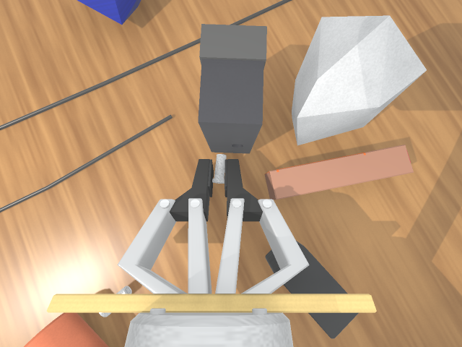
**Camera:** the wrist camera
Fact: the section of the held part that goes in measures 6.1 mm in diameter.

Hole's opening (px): [237, 145]
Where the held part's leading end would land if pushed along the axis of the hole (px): [221, 149]
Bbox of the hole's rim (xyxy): [231, 144, 243, 147]
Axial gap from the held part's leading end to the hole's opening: 4 mm
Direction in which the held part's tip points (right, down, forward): [0.10, -0.98, 0.15]
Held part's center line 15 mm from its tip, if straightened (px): [220, 179]
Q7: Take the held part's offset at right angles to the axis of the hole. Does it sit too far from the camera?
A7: Yes.
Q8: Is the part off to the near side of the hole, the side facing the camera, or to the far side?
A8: far
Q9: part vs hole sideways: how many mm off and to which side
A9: 9 mm, left
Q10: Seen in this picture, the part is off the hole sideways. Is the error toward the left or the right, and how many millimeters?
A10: Toward the left, 9 mm
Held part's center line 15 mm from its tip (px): [219, 178]
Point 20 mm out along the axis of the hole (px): [236, 180]
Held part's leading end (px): [221, 155]
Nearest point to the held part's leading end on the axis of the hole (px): [237, 152]
